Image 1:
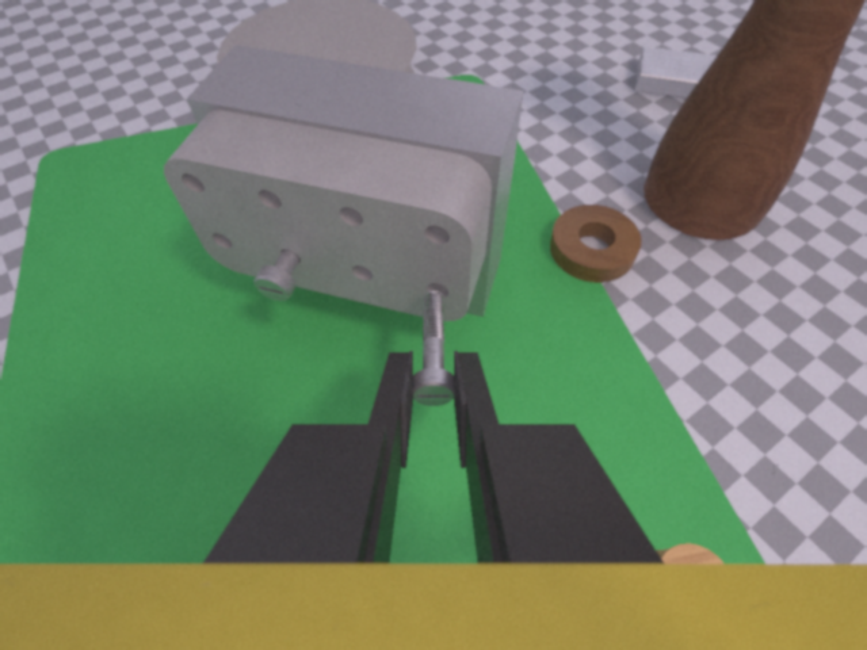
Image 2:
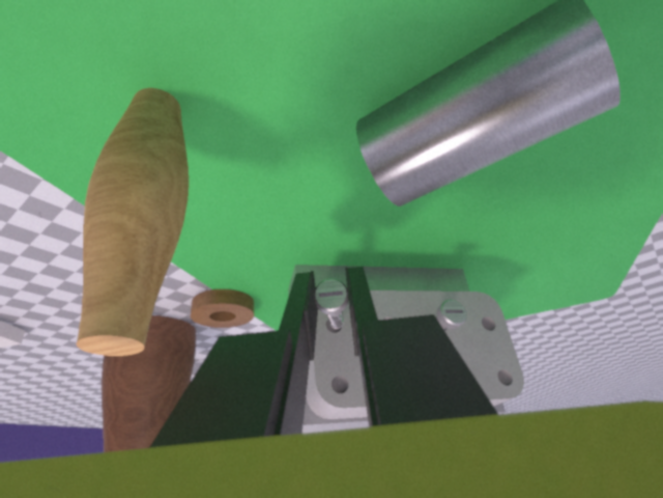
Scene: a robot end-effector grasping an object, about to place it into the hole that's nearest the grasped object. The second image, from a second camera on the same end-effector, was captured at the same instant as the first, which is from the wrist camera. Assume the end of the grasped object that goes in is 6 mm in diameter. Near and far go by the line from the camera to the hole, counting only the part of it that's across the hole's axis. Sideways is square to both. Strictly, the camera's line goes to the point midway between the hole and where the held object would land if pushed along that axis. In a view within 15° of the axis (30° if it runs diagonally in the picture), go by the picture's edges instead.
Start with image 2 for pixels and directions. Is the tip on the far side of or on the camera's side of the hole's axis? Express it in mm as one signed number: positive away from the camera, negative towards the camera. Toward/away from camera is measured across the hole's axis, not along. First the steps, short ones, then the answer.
Image 2: tip at [336, 321], hole at [333, 325]
Image 1: tip at [433, 296], hole at [437, 290]
Let g be the gap along the axis, d the offset away from image 2's camera, and s the offset to the right in image 2
s ≈ 0.3 mm
In image 2 it looks 1.7 mm out along the axis: 0.43 g + 0.9 d = 1.7
In image 1 it looks 2.2 mm out along the axis: 0.82 g + 0.54 d - 0.21 s = 2.2
Solving: g = 2.2 mm, d = 0.8 mm
Answer: +0.8
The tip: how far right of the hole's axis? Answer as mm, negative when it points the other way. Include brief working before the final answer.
Tip at [336, 321], hole at [333, 325]
Gap along the axis ≈ 2.1 mm
Pushed straight in, it lands at [335, 323]
Its miss has a component of 0.6 px right
Scale that way ≈ 2.46 px/mm
Offset = 0.6 / 2.46 = 0.2 mm
Answer: +0.2
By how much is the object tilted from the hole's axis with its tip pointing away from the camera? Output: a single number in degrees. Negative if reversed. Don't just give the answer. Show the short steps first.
Tip at [336, 321]
30 mm back along its center line: [331, 297]
If it were straight, that would be at [356, 288]
The difference has a component of 18.5 px towards the camera
At about 2.54 px/mm, that's 18.5 / 2.54 = 7.3 mm
Its tail end leans asin(7.3 / 30) = 14° that way, so its tip points away from the camera
Answer: +14
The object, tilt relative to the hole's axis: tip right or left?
Right
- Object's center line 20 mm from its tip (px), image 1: [433, 351]
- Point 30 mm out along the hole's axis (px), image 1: [405, 377]
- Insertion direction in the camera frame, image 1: [0.29, -0.80, 0.52]
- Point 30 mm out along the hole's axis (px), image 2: [352, 292]
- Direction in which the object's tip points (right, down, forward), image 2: [0.07, 0.43, 0.90]
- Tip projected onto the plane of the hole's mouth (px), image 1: [435, 291]
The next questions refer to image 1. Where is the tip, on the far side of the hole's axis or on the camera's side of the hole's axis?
Far side
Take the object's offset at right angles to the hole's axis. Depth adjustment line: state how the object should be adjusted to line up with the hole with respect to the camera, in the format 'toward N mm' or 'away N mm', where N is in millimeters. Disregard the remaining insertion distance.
toward 0.8 mm
